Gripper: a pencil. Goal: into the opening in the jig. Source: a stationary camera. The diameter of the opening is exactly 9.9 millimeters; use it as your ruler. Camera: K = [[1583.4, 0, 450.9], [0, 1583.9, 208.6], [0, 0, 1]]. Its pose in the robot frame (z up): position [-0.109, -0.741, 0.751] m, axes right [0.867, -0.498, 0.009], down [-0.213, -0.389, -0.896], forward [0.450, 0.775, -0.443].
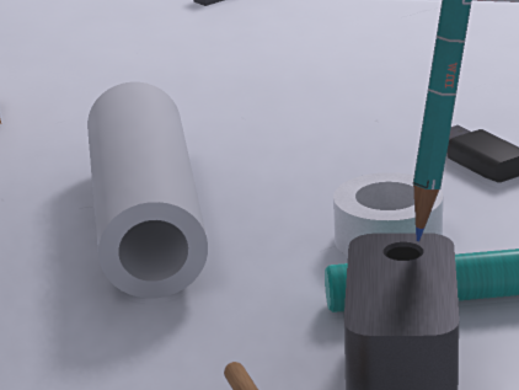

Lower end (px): (417, 240)
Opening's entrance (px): (403, 251)
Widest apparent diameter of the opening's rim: 34 px
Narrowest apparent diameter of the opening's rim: 16 px
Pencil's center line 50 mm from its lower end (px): (444, 76)
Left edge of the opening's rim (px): (386, 251)
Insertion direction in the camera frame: [-0.01, 0.90, 0.44]
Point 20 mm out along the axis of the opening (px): (403, 189)
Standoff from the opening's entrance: 0.0021 m
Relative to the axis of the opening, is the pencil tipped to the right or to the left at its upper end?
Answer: Right
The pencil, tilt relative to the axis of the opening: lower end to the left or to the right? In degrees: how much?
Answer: Left, 9°
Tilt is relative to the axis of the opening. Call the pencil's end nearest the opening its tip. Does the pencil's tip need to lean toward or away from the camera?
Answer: It needs to lean away from the camera.
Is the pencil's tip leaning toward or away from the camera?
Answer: It's leaning toward the camera.
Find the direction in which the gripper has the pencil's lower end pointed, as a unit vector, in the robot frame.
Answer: [-0.18, -0.01, -0.98]
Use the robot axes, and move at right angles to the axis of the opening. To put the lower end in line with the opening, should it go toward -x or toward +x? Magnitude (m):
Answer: -x, 0.0049 m
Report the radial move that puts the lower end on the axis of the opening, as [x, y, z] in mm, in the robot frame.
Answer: [-4.9, -0.2, 0.0]
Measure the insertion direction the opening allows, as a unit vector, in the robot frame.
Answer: [0.00, 0.00, -1.00]
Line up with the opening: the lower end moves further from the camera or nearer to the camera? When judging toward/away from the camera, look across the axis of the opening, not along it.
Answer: Nearer
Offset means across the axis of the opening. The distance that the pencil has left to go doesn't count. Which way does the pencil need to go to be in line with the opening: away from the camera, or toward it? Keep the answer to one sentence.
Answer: It needs to go toward the camera.
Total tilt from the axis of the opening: 10°
